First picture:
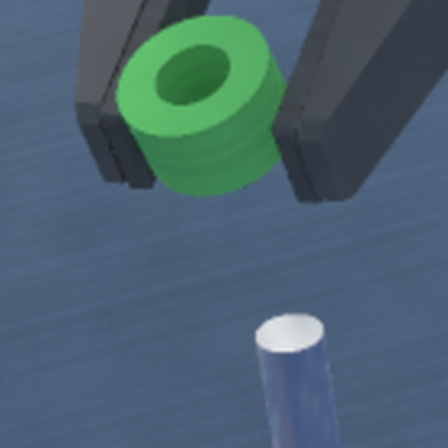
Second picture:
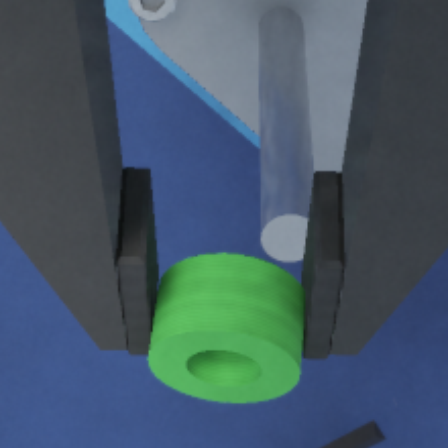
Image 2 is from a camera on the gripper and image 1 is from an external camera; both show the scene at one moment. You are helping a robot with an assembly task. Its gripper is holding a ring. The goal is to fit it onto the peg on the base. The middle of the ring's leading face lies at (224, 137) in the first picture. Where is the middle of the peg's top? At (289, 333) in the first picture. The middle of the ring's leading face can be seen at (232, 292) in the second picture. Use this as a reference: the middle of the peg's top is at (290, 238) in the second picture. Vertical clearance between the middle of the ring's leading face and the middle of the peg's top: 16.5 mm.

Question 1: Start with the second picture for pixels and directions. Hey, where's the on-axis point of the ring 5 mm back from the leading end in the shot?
(227, 338)

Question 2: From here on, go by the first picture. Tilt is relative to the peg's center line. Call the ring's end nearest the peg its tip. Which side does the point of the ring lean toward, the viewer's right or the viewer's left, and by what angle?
The viewer's right, 13°

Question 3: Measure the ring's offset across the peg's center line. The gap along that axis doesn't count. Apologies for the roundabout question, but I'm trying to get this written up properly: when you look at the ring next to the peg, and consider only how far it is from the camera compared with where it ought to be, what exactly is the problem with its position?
It's too far from the camera

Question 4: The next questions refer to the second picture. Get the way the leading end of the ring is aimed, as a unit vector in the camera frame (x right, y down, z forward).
[0.10, -0.90, 0.42]

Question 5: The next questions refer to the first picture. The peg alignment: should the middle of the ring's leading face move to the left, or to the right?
Right

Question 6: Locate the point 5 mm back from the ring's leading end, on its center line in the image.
(205, 99)

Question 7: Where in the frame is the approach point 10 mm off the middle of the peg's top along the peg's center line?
(274, 238)

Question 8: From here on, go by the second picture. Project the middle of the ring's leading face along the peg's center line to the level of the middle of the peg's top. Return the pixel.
(234, 193)

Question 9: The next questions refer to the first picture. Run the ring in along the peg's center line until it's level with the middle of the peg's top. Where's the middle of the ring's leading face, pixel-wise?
(249, 294)

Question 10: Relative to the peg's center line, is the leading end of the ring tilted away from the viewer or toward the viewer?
Away

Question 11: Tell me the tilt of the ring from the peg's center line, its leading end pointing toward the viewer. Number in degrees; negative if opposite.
-16

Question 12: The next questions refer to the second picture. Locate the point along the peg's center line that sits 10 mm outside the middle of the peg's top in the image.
(292, 297)
